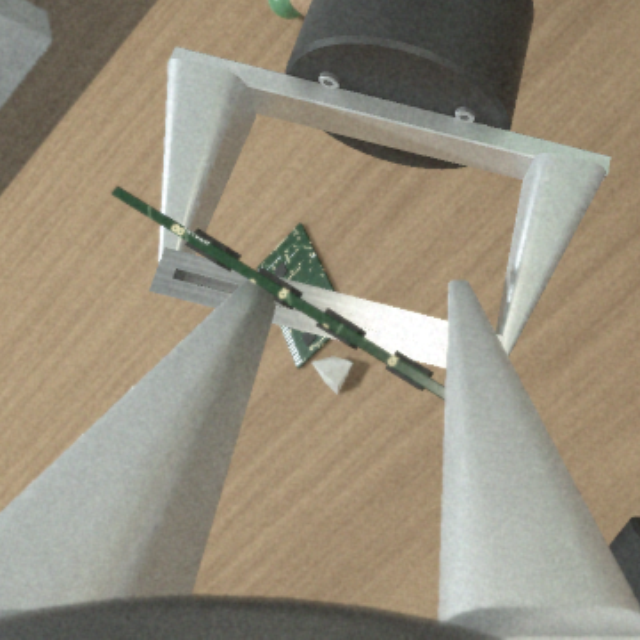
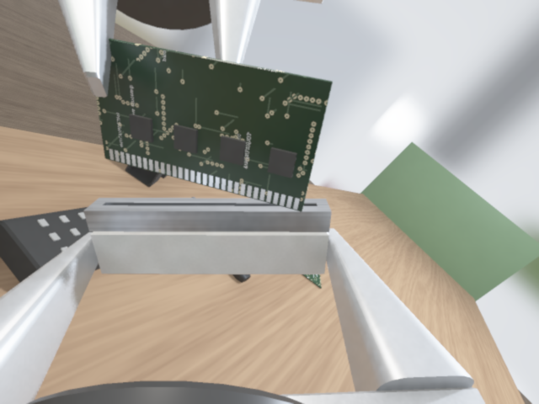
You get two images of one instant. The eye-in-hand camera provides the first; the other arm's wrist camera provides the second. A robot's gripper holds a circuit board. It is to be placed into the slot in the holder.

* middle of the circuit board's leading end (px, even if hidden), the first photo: x=341, y=328
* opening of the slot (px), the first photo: x=330, y=314
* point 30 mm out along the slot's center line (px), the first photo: x=305, y=309
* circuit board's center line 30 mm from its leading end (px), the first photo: x=298, y=302
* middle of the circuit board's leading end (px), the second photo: x=198, y=182
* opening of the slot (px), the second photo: x=210, y=204
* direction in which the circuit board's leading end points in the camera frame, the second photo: [-0.14, 0.85, 0.50]
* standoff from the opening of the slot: 6.2 mm
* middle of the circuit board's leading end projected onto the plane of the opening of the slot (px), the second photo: x=200, y=201
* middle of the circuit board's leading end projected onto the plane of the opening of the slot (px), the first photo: x=344, y=328

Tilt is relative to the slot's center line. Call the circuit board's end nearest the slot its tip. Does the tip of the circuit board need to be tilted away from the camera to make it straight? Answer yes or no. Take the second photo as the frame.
no

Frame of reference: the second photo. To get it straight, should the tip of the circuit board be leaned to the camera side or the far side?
Lean it 7° to the camera side.

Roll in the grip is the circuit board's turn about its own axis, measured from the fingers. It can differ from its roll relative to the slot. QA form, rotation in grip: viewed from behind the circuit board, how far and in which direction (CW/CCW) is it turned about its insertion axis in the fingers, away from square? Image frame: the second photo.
30° CW

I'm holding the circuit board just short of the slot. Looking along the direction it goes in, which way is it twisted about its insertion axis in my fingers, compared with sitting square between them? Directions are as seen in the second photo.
Clockwise

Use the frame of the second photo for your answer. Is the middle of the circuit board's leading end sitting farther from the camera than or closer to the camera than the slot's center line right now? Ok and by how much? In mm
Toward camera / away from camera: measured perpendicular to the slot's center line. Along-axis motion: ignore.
farther, 2.7 mm

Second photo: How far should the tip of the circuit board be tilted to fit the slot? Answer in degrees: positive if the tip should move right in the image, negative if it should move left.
+6°

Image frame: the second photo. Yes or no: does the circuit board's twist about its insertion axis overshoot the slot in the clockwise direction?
Yes

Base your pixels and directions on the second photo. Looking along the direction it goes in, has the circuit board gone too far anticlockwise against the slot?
No
